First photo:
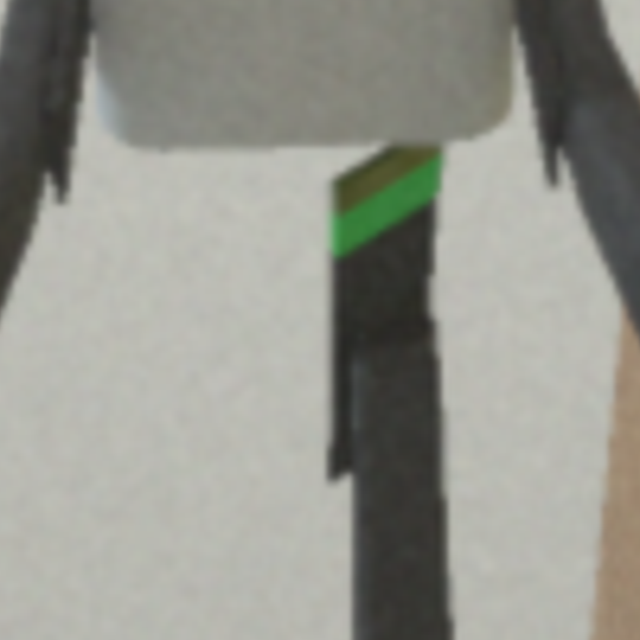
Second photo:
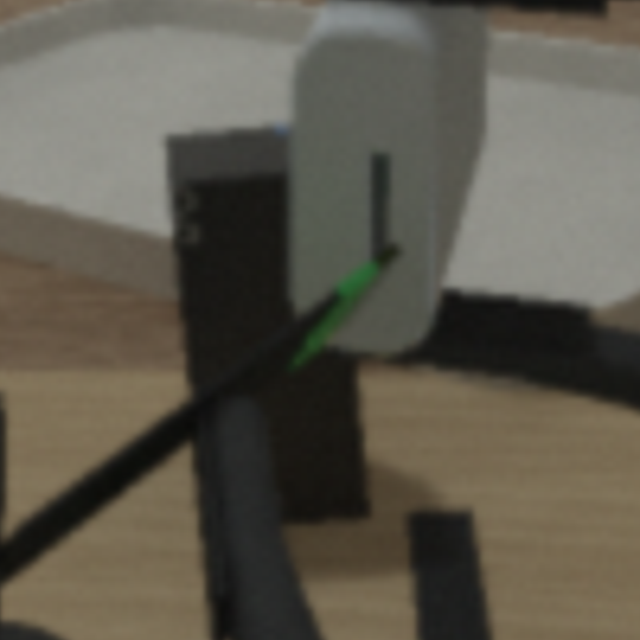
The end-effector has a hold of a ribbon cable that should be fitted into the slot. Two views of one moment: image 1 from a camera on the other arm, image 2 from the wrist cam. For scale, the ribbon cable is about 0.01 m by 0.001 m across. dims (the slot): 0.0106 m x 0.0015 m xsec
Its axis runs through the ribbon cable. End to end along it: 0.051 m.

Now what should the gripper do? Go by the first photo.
Tilt the ribbon cable's tail end 20 degrees closer to the camera, pivoting on its tip. Turn it 31 degrees counterclockwise, as seen from its tail end. Move the ribbon cable 5.0 mm left. Then guide it straight in.
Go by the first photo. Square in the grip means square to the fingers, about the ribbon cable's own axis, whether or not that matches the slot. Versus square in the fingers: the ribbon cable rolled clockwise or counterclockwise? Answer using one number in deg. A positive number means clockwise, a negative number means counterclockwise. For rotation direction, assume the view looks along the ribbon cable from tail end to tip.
32
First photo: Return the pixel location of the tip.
[389, 151]
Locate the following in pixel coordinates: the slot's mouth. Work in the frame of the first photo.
[322, 106]
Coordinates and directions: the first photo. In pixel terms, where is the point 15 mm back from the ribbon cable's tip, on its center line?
[384, 251]
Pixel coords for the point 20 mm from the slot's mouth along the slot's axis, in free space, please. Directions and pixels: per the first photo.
[326, 320]
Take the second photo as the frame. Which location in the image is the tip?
[371, 283]
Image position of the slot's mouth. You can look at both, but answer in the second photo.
[379, 210]
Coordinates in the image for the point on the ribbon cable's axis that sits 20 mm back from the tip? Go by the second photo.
[245, 379]
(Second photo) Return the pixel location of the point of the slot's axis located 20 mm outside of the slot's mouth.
[337, 319]
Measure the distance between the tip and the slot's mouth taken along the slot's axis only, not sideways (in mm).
4.2
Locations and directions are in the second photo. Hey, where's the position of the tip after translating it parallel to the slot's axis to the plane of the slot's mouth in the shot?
[379, 261]
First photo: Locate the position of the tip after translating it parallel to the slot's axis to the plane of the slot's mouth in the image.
[388, 105]
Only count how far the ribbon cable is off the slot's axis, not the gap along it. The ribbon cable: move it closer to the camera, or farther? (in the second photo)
Closer
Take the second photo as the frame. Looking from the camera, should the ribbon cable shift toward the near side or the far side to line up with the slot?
Near side
